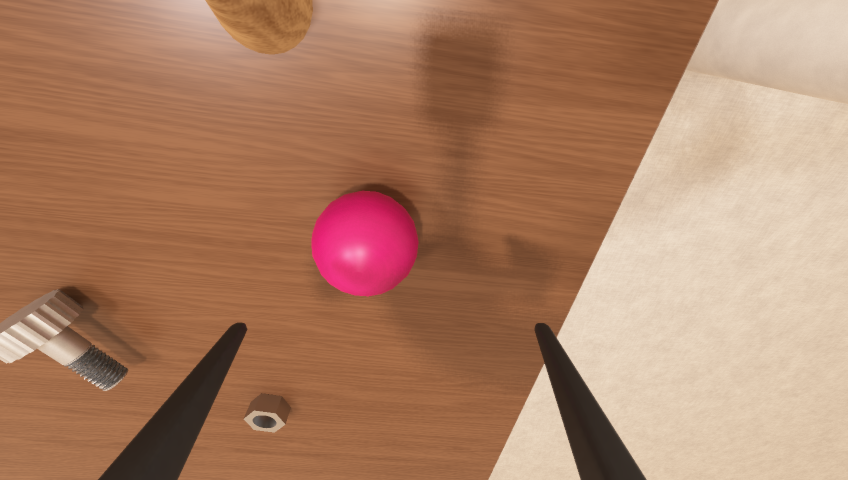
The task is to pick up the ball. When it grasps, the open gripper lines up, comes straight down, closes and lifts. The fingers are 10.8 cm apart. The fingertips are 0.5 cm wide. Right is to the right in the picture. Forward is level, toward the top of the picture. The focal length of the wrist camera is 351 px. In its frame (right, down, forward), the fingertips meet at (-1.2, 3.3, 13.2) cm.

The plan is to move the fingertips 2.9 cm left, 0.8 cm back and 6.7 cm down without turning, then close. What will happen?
It's held firmly, and lifts cleanly.

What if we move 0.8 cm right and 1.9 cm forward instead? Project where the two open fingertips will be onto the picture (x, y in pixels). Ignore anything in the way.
(254, 287) and (567, 288)

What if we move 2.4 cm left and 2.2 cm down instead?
(211, 288) and (465, 289)

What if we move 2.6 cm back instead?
(263, 370) and (524, 370)

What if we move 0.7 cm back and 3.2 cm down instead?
(279, 285) and (513, 286)

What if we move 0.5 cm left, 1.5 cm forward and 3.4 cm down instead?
(259, 244) and (508, 245)

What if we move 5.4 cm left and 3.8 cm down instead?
(163, 266) and (397, 267)

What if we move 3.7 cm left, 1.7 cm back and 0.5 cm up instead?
(156, 368) and (435, 367)

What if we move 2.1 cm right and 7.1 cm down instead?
(339, 229) and (537, 230)
